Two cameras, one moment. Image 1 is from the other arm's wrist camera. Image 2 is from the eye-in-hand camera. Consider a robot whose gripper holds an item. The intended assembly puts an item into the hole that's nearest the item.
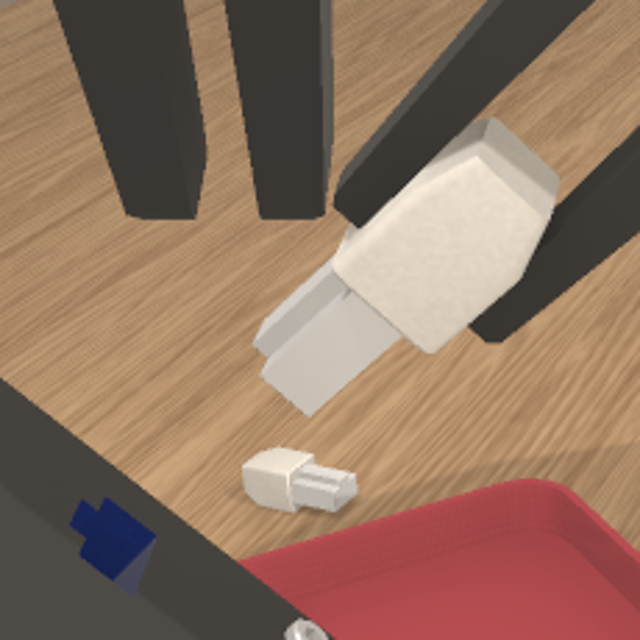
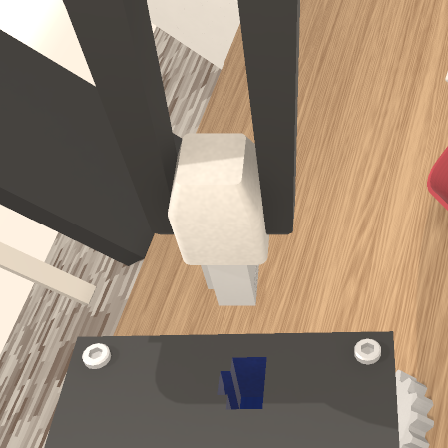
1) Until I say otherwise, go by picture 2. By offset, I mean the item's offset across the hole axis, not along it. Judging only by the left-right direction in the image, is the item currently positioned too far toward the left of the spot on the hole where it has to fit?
No

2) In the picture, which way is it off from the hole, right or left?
right

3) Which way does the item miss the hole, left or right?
right

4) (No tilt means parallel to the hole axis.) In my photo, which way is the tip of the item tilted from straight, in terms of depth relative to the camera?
Away from the camera

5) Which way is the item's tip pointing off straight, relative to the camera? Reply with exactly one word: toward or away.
away

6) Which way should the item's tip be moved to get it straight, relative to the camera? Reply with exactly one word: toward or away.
toward

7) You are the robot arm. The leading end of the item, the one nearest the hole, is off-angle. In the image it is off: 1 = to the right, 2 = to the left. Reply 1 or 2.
1

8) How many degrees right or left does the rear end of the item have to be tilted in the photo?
2° right.

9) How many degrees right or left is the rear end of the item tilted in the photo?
2° left.

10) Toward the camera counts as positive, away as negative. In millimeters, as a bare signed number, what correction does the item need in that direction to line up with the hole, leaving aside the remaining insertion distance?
5

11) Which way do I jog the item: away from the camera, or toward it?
toward
